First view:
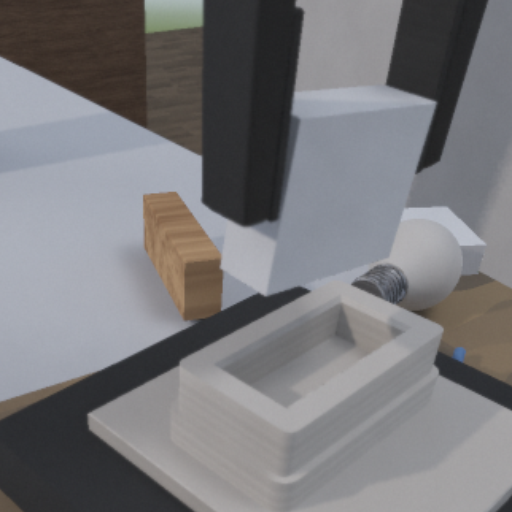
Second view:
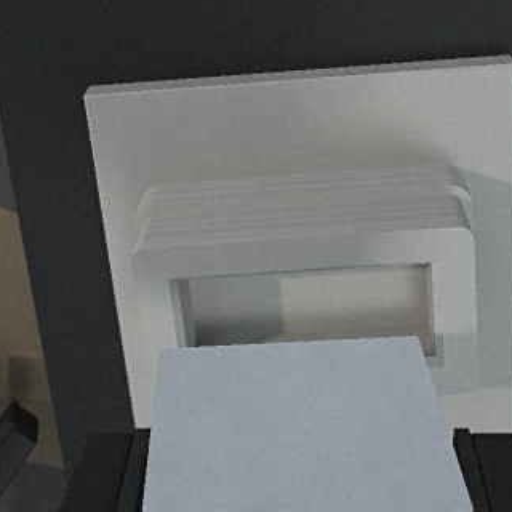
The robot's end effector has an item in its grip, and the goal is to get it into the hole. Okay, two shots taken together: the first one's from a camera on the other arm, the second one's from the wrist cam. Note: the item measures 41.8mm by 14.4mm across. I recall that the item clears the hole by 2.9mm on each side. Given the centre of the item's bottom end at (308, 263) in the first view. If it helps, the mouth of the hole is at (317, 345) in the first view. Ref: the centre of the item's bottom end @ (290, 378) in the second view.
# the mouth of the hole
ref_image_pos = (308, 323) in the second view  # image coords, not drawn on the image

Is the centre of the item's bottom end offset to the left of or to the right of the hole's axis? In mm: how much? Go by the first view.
5.0 mm left

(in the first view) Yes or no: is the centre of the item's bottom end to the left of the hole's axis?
Yes

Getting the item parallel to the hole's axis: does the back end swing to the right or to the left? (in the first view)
Left

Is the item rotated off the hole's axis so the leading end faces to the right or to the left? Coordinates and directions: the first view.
Left

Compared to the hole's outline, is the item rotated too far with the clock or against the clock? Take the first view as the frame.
with

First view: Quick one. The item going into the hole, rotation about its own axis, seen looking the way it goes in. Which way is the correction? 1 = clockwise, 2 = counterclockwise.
2

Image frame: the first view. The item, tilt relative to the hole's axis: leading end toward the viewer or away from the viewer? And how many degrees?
3° toward

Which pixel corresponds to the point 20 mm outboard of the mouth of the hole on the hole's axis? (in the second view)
(307, 393)

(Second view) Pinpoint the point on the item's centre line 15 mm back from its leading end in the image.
(297, 446)

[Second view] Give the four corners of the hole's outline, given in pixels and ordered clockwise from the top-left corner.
(176, 284), (432, 267), (436, 361), (188, 377)

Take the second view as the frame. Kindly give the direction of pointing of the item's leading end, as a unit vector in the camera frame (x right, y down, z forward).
[-0.08, -0.30, 0.95]

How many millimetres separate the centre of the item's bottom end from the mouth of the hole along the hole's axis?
21.5 mm

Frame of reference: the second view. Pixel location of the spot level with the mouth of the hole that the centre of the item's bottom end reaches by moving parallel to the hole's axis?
(292, 304)

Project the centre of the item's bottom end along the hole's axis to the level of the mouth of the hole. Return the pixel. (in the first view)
(297, 341)

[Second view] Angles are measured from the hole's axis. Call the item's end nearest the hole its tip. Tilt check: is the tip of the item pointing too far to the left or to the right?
left

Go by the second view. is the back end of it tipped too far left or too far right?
right
